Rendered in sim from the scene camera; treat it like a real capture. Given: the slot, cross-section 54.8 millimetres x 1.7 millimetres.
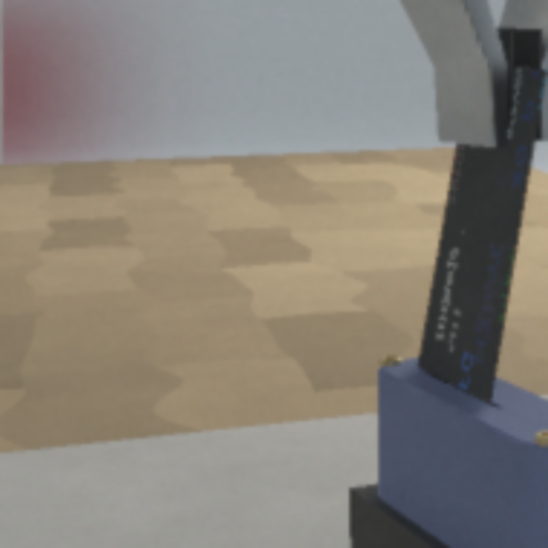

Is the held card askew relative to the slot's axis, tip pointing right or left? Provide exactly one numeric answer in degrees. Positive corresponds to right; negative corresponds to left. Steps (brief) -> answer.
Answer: Tip at [452, 384]
50 mm back along its center line: [484, 198]
If it were straight, that would be at [450, 197]
The difference has a component of 33.7 px right
At about 3.75 px/mm, that's 33.7 / 3.75 = 9.0 mm
Its top leans asin(9.0 / 50) = 10° that way, so its tip points left
=> -10
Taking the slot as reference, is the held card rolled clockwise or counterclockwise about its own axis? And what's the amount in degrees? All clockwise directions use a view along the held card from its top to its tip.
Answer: Clockwise, 2°
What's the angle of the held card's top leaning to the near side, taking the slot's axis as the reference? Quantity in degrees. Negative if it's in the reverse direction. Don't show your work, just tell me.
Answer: -4
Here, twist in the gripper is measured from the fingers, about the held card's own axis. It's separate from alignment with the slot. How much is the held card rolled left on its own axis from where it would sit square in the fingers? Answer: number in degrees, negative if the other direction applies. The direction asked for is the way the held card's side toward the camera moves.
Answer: 24
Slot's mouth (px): [459, 388]
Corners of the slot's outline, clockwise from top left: [420, 370], [426, 370], [503, 407], [497, 408]
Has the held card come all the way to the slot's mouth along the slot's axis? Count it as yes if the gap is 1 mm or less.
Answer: Yes
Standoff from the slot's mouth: 0.1 mm
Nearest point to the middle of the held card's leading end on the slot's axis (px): [459, 387]
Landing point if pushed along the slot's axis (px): [452, 385]
